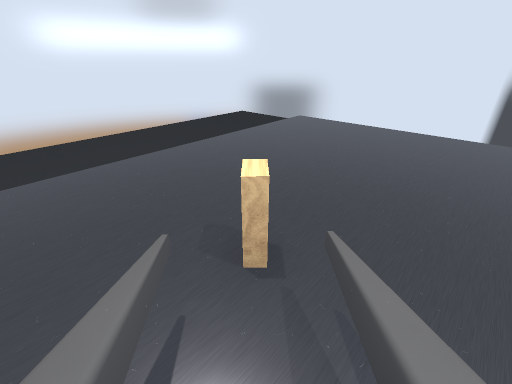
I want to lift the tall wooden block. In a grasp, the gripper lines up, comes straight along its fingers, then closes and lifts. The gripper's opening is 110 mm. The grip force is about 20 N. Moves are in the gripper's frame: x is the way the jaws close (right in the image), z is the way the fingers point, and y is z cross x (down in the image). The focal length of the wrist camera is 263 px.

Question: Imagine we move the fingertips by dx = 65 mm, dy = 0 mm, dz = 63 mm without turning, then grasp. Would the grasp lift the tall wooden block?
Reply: No.
